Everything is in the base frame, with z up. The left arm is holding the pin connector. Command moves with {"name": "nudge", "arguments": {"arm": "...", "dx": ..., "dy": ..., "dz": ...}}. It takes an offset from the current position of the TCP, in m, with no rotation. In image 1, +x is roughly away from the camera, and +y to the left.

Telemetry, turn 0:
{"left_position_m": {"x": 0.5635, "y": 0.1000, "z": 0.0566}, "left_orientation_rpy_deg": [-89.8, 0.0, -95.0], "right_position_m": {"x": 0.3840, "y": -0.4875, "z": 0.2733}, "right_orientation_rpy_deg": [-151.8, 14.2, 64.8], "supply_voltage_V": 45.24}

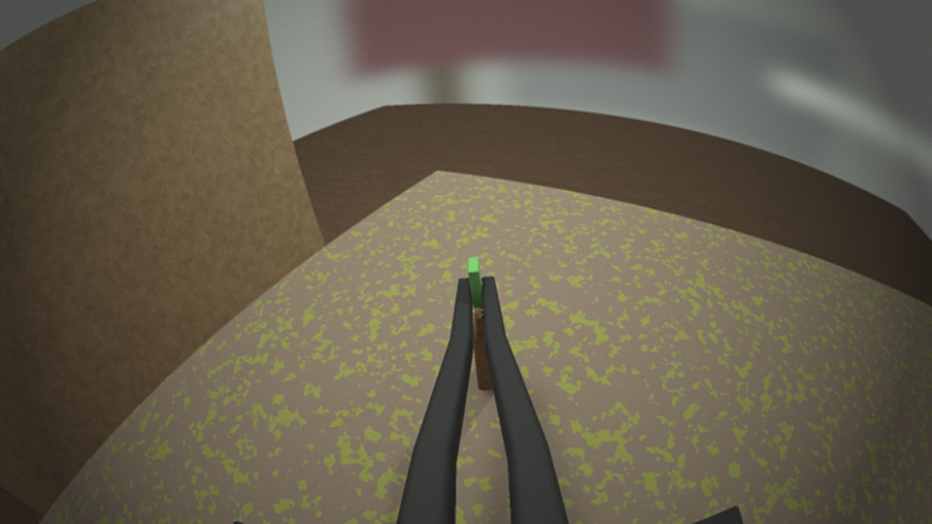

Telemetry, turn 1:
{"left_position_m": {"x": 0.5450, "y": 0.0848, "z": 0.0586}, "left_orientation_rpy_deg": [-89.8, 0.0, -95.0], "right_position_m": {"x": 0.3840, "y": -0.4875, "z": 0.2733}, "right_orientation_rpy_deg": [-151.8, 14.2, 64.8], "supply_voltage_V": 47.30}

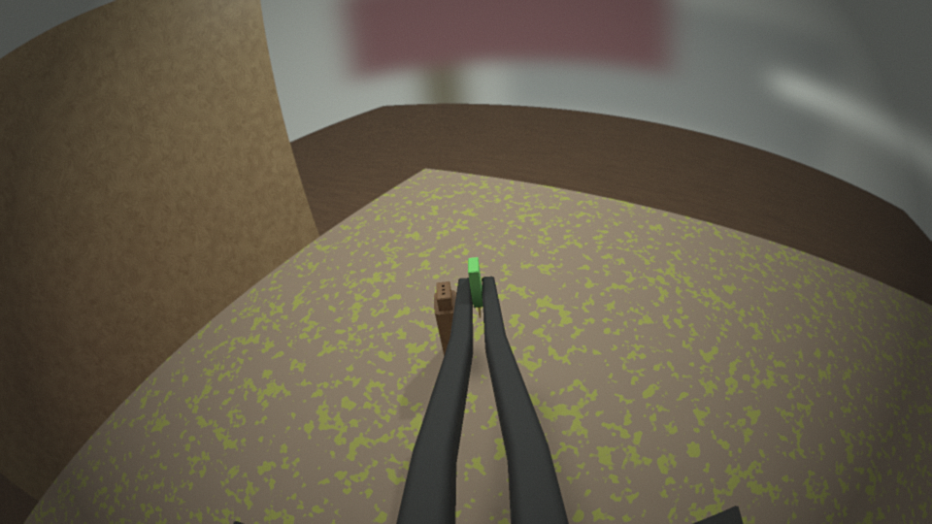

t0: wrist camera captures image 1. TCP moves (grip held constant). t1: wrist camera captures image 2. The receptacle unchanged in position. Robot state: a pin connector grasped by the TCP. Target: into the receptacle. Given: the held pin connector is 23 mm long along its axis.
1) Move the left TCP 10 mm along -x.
{"name": "nudge", "arguments": {"arm": "left", "dx": -0.0100, "dy": 0.0000, "dz": 0.0000}}
